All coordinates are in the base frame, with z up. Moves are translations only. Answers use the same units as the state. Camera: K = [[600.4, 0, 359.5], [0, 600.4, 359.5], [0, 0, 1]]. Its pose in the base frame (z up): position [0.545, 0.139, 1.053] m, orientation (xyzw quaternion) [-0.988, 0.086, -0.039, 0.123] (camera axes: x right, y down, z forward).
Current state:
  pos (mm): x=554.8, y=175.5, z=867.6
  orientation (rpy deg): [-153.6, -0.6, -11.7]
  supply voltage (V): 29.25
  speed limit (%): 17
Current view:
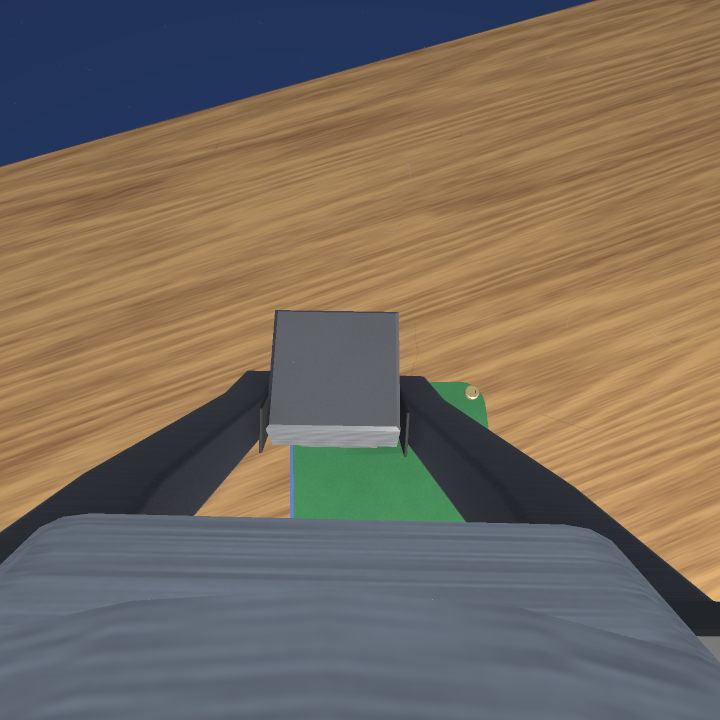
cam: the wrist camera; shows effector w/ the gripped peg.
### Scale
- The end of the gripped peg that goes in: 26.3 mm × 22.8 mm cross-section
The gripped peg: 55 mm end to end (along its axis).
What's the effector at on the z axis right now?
867.6
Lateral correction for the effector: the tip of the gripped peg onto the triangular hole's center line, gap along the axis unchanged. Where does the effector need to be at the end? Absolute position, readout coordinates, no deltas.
x=570.8, y=180.3, z=866.5
